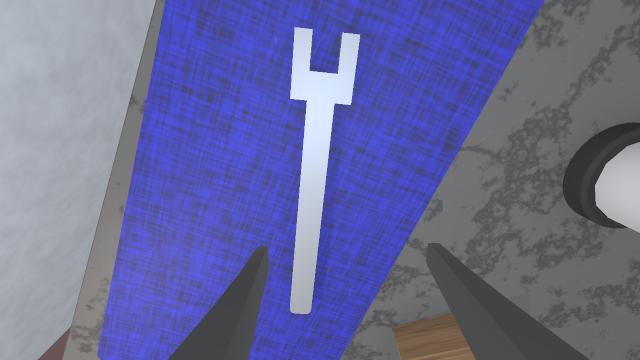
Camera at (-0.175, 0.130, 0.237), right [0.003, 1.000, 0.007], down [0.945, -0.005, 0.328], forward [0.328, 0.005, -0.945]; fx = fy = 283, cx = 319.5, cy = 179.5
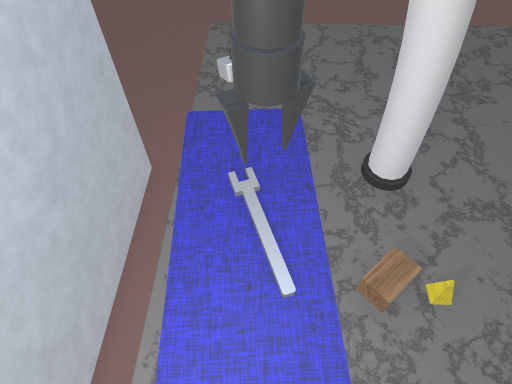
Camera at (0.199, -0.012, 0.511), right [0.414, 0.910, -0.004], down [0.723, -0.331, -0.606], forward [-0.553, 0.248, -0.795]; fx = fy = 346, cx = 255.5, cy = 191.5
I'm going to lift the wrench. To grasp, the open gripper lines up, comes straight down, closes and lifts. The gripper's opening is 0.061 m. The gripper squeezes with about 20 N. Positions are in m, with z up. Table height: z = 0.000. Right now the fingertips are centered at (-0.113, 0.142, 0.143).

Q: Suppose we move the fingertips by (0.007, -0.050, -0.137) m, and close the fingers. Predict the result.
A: A finger hits the wrench on the way in.

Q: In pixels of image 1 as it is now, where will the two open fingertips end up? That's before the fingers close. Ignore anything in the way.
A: (236, 169) and (308, 167)

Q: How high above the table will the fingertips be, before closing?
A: 0.007 m

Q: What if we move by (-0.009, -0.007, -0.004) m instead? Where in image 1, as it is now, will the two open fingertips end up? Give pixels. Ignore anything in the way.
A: (251, 230) and (408, 227)

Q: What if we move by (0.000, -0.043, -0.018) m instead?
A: (178, 232) and (316, 229)
